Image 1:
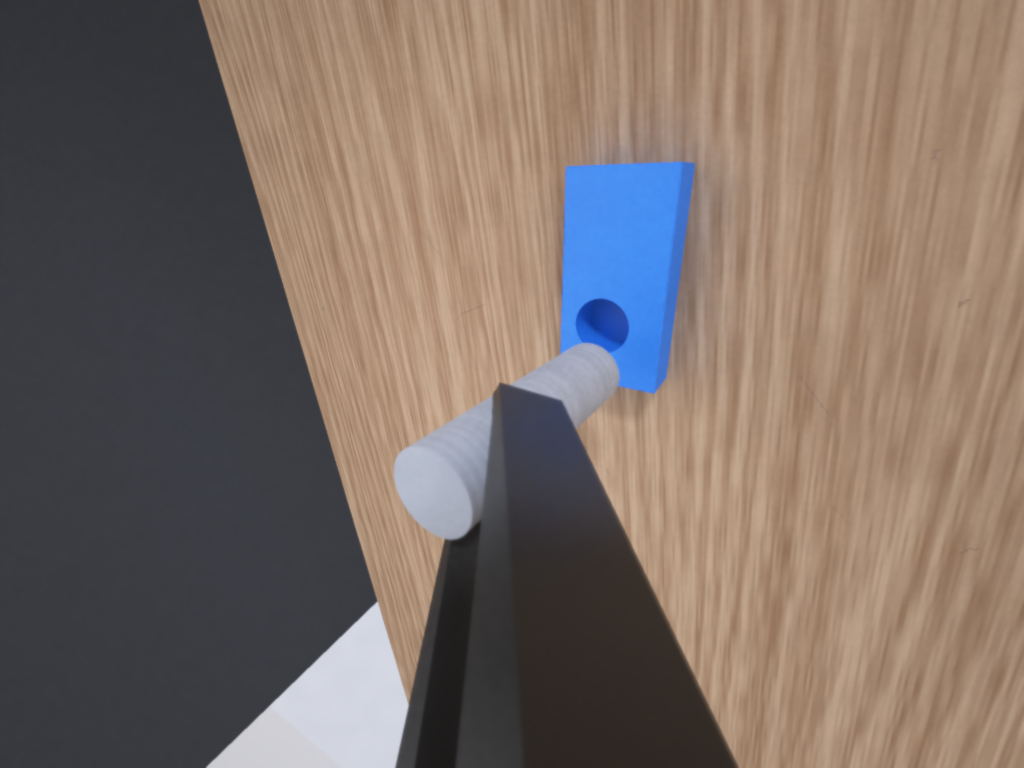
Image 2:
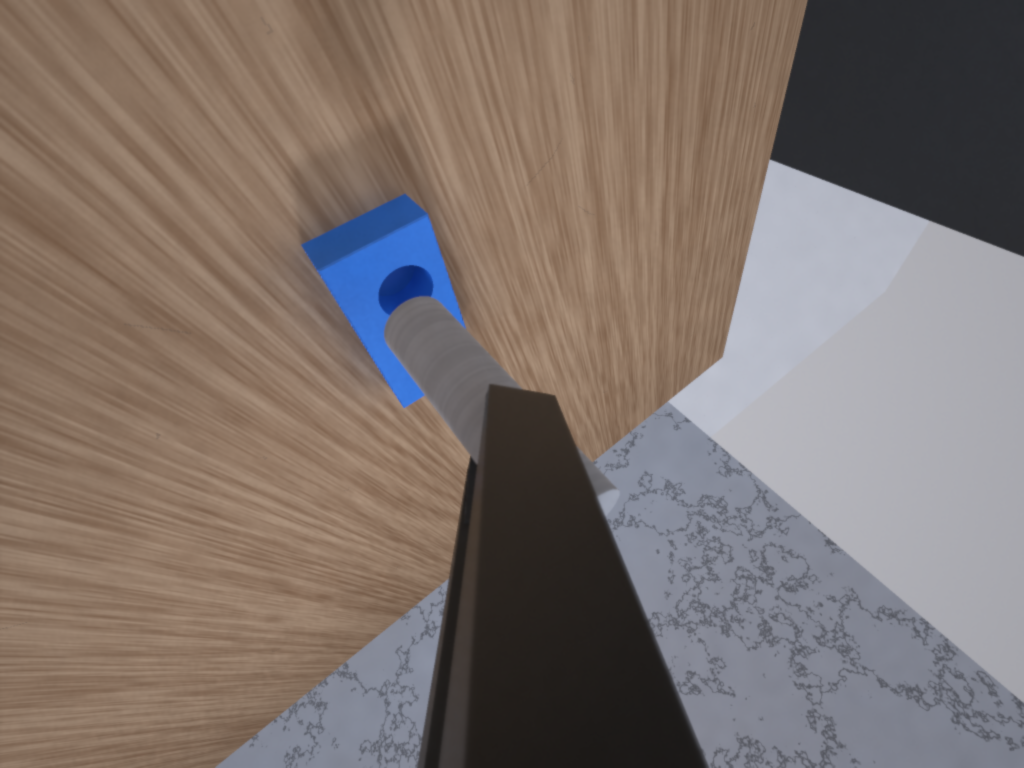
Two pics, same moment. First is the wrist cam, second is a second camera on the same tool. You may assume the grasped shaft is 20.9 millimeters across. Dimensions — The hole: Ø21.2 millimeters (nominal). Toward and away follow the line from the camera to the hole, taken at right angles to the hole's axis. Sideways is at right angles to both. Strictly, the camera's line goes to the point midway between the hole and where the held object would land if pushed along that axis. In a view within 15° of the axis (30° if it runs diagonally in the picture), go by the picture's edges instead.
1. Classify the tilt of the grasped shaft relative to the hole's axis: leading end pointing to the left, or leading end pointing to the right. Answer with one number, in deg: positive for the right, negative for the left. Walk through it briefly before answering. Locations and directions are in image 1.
Leading end at [589, 373]
50 mm back along its center line: [505, 436]
If it were straight, that would be at [509, 442]
The difference has a component of 4.2 px to the left
At about 3.61 px/mm, that's 4.2 / 3.61 = 1.2 mm
Its rear end leans asin(1.2 / 50) = 1° that way, so its leading end points to the right
Final answer: 1
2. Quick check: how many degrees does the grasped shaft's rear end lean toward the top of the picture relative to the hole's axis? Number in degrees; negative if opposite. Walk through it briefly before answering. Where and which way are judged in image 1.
Leading end at [589, 373]
50 mm back along its center line: [505, 436]
If it were straight, that would be at [509, 442]
The difference has a component of 4.1 px toward the top of the picture
At about 3.45 px/mm, that's 4.1 / 3.45 = 1.2 mm
Its rear end leans asin(1.2 / 50) = 1° that way, so its leading end points toward the bottom of the picture
Final answer: 1
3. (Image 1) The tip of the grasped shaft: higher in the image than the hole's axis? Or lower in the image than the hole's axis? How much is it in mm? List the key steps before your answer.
Leading end at [589, 373], hole at [601, 326]
Gap along the axis ≈ 26.5 mm
Pushed straight in, it lands at [616, 349]
Its miss has a component of 20.1 px toward the bottom of the picture
Scale that way ≈ 2.52 px/mm
Offset = 20.1 / 2.52 = 8.0 mm
Final answer: lower, 8.0 mm
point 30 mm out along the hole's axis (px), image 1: [567, 350]
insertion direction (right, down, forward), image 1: [0.53, -0.36, 0.77]
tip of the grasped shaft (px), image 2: [416, 326]
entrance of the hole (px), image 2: [406, 292]
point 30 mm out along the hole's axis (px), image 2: [446, 339]
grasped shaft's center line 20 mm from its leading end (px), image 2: [449, 365]
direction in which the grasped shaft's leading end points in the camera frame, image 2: [-0.58, -0.62, 0.54]
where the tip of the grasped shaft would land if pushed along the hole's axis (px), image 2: [381, 283]
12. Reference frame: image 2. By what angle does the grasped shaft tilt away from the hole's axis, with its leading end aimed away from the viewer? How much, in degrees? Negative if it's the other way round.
-2
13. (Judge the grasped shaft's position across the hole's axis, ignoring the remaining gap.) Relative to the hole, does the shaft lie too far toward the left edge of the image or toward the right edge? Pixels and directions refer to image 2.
It lies too far toward the left edge.
